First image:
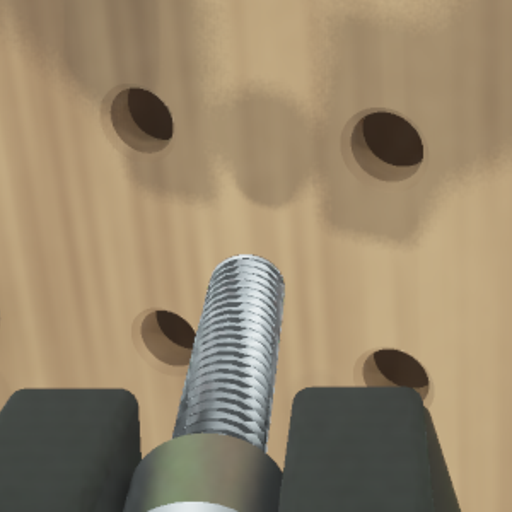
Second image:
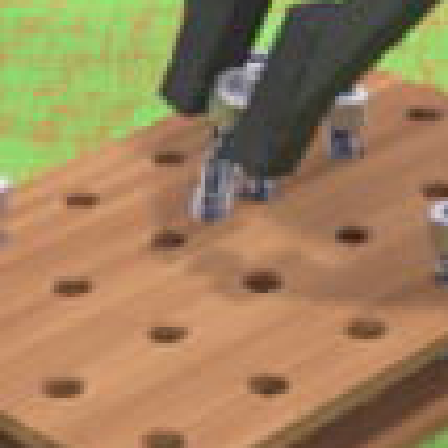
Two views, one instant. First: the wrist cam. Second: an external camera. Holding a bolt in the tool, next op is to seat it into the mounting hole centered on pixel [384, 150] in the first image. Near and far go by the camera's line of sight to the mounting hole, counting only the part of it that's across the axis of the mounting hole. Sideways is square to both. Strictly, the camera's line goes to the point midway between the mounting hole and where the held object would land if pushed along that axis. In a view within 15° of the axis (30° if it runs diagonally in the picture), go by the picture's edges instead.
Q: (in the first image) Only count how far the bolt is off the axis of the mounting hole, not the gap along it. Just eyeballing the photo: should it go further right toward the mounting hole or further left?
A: It should go further right.
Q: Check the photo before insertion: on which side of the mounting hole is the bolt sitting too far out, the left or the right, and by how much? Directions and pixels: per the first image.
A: The left, 2.4 mm
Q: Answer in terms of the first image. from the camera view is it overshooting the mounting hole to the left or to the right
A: to the left
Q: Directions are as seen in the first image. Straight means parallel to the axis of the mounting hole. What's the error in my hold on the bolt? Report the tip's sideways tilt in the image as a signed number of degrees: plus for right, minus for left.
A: -16°
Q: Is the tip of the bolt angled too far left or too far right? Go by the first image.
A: Too far left
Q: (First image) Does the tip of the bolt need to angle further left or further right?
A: Further right
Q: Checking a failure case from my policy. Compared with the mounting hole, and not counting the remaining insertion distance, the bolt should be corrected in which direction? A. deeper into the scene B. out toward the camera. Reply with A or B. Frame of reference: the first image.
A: B
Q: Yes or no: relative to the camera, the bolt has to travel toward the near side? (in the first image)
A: Yes
